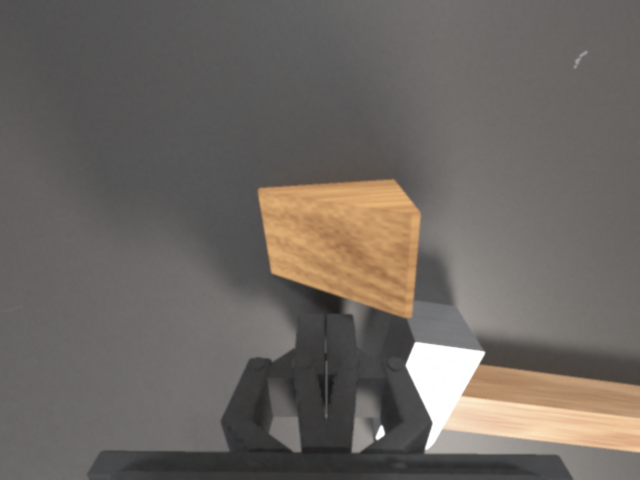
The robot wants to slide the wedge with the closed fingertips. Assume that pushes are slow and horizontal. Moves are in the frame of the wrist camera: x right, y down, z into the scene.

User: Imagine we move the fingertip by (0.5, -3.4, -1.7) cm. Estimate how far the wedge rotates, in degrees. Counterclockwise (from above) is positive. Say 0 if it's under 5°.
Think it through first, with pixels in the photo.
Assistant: The push goes from (325, 335) to (341, 257).
In the photo, it goes mostly up.
The center of mass is at (348, 239). Projected to the push's height, it's at (347, 233).
The push's line passes through the center of mass.
Pushing up, through the center of mass, slides it with almost no turn.
Answer: 0

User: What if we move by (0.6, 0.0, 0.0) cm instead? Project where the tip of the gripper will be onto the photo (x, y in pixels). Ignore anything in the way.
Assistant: (340, 335)

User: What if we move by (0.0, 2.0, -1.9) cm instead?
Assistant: (326, 408)
